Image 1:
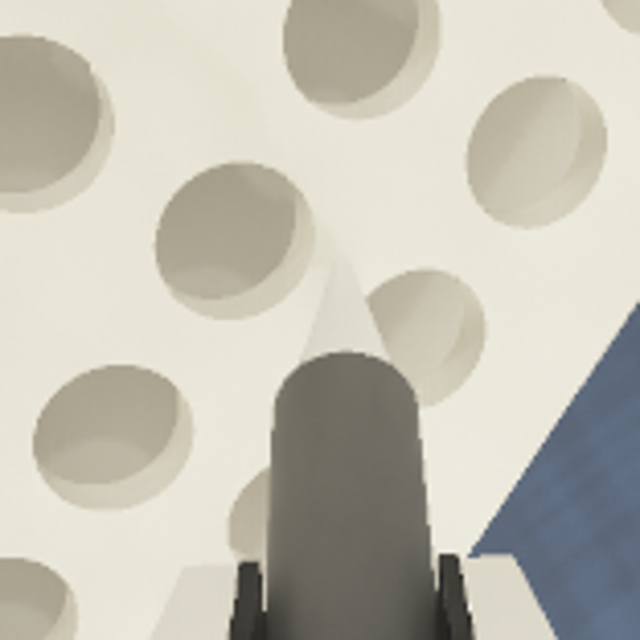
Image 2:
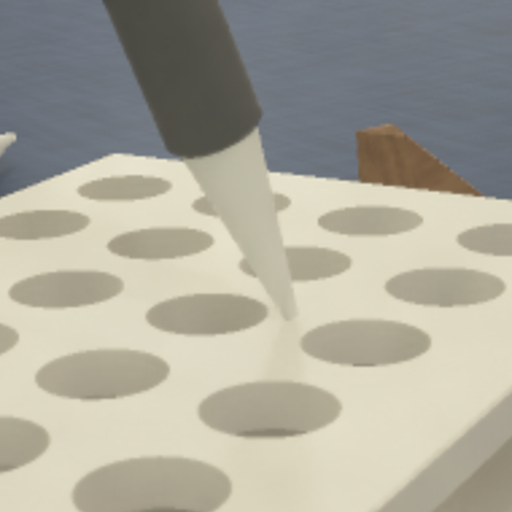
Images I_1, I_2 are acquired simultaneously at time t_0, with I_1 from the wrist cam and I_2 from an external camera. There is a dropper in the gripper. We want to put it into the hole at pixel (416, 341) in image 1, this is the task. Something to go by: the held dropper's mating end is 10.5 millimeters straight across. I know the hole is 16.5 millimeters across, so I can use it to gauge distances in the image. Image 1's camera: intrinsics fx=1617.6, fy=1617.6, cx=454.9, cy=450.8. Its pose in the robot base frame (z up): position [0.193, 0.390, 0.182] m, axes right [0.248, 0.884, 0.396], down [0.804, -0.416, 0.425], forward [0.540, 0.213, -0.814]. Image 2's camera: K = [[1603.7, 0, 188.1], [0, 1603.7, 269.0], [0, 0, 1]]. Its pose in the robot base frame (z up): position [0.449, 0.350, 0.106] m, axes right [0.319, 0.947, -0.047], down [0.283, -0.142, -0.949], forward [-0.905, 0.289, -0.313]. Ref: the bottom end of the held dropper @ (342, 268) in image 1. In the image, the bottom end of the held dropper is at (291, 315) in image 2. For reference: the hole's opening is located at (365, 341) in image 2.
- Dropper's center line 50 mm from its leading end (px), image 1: (349, 566)
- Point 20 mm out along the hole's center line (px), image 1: (493, 417)
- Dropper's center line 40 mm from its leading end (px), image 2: (178, 44)
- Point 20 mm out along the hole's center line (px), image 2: (363, 188)
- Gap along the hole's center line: 0.5 mm
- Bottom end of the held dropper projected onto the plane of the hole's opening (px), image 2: (291, 319)
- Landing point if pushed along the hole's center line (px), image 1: (340, 266)

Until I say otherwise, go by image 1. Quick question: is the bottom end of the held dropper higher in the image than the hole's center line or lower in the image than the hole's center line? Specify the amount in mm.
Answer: Higher, 9.9 mm

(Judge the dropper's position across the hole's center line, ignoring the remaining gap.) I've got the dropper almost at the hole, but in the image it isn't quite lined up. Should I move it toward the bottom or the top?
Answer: bottom

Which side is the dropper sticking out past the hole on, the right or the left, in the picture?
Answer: left

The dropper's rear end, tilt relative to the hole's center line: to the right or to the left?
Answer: Left

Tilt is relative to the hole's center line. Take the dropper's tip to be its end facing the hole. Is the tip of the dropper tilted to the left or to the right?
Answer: The tip is tilted to the right.

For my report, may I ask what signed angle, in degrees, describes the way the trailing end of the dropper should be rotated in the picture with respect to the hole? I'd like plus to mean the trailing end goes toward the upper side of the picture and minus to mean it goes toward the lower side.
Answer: +6°

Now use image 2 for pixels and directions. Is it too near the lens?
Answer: No

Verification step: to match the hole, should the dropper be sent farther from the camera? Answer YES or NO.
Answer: NO

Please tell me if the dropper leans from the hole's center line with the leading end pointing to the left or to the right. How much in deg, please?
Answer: Right, 18°

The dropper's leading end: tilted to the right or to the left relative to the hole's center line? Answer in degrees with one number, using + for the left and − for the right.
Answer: -18
